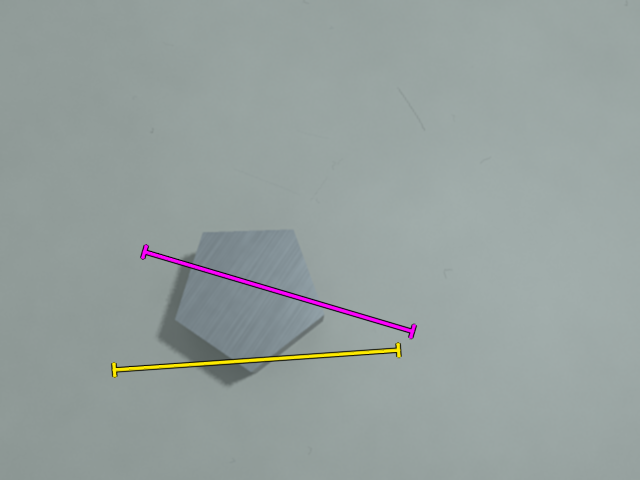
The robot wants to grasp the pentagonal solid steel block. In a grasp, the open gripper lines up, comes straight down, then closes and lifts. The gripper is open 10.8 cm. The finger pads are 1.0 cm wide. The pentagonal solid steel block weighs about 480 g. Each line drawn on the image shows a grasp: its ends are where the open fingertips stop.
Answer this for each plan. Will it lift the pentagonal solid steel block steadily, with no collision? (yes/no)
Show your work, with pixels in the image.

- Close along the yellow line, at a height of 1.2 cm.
Open fingertips: (114, 369) and (398, 350)
Way in: clear.
The fingers overlap it by 2.1 cm from their tips.
They meet a corner or a slope.
That's too steep for friction to hold.
Answer: no
